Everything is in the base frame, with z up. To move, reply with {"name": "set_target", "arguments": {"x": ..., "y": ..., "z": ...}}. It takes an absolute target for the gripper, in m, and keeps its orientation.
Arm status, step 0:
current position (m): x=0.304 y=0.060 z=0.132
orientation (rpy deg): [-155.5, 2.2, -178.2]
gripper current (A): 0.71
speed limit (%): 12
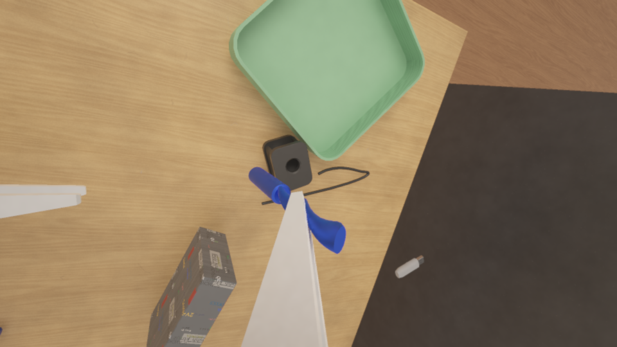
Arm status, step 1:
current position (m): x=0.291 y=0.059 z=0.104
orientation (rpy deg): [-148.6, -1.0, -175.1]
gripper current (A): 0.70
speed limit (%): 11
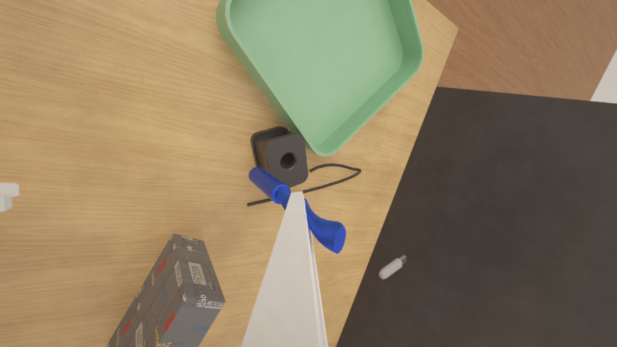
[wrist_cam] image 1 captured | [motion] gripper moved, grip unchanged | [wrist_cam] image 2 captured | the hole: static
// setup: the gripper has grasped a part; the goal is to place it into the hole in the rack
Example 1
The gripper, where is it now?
x=0.291 y=0.059 z=0.104

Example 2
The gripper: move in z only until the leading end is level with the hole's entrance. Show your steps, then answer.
Now at x=0.291 y=0.059 z=0.104
Move by x=0.000 y=0.000 z=-0.002
x: 0.291 + 0.000 = 0.291
y: 0.059 + 0.000 = 0.059
z: 0.104 - 0.002 = 0.102
So: {"name": "set_target", "arguments": {"x": 0.291, "y": 0.059, "z": 0.102}}

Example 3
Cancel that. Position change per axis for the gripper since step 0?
x=-0.013 y=-0.001 z=-0.028
